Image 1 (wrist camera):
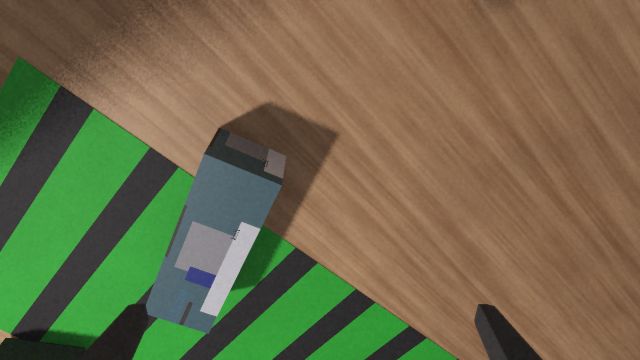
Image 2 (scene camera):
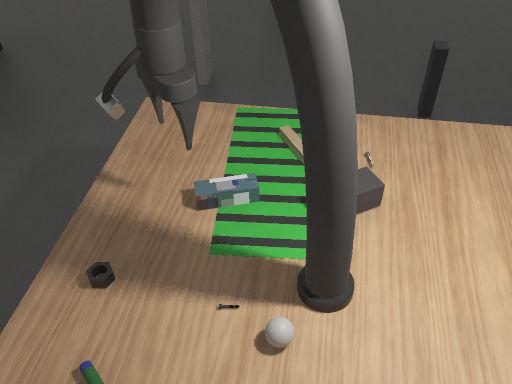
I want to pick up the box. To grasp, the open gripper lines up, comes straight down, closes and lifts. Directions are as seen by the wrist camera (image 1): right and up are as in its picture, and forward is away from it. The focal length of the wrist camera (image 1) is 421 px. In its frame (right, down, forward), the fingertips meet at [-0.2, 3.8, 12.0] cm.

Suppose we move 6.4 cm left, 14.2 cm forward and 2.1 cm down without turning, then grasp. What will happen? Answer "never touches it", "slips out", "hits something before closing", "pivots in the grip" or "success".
success

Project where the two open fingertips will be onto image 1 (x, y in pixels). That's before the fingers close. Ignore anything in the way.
[137, 274] and [289, 275]

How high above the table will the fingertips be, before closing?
2.4 cm

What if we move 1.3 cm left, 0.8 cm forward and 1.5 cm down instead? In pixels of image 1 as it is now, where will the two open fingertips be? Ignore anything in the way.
[114, 352] and [424, 352]

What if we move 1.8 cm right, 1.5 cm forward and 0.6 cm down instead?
[222, 316] and [514, 316]

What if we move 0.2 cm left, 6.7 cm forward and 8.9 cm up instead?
[205, 62] and [416, 65]
